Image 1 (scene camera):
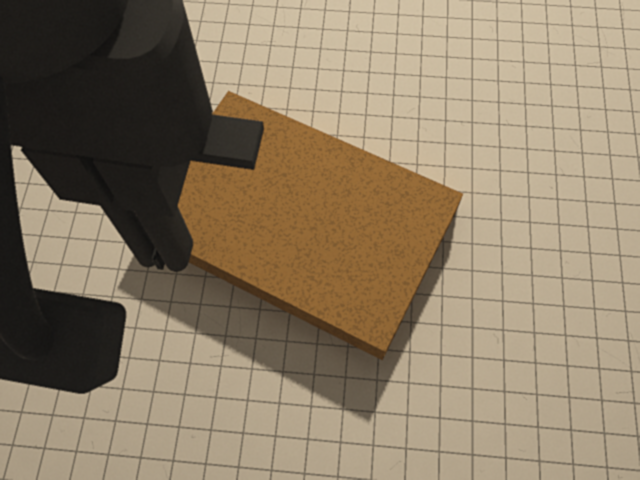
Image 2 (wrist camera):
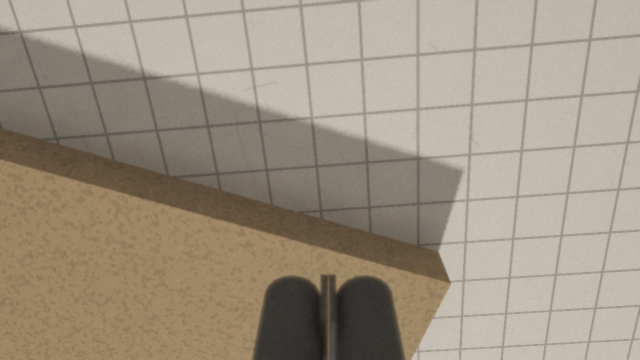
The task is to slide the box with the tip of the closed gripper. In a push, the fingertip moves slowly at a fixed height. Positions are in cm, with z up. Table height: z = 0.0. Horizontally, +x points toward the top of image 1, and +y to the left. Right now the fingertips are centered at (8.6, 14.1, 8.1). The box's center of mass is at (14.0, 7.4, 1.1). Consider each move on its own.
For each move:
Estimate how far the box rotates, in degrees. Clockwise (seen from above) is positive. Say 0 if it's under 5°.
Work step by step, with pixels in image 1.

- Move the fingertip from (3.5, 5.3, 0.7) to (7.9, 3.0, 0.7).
Center of mass: (300, 216)
Path: (334, 378) to (370, 307)
Looking along the push, its line passes 6.8 cm right of the center of mass.
Pushing on the right turns it counterclockwise.
Answer: -15

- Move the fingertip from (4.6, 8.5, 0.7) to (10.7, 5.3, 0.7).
Center of mass: (300, 216)
Path: (280, 359) to (333, 265)
Looking along the push, its line passes 3.4 cm right of the center of mass.
Pushing on the right turns it counterclockwise.
Answer: -20

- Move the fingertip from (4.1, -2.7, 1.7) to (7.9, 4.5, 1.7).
Center of mass: (300, 216)
Path: (471, 363) to (345, 302)
Looking along the push, its line passes 4.0 cm left of the center of mass.
Pushing on the left turns it clockwise.
Answer: 11

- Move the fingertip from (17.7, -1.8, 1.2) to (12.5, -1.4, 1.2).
Center of mass: (300, 216)
Path: (437, 165) to (436, 235)
Looking along the push, its line passes 8.8 cm left of the center of mass.
Pushing on the left turns it clockwise.
Answer: 20

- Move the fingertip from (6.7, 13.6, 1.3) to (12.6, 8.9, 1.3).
Center of mass: (300, 216)
Path: (195, 323) to (276, 234)
Looking along the push, its line passes 0.3 cm left of the center of mass.
That leaves almost no lever to turn it.
Answer: 0

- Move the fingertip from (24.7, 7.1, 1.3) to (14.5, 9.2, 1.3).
Center of mass: (300, 216)
Path: (305, 80) to (272, 208)
Looking along the push, its line passes 1.9 cm right of the center of mass.
Pushing on the right turns it counterclockwise.
Answer: -23

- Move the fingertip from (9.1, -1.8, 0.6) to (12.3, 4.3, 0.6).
Center of mass: (300, 216)
Path: (446, 289) to (348, 243)
Looking along the push, its line passes 0.1 cm left of the center of mass.
That leaves almost no lever to turn it.
Answer: 0

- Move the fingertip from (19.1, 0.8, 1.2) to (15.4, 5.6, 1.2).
Center of mass: (300, 216)
Path: (397, 147) to (328, 196)
The line of the push goes through the center of mass.
That leaves almost no lever to turn it.
Answer: 0
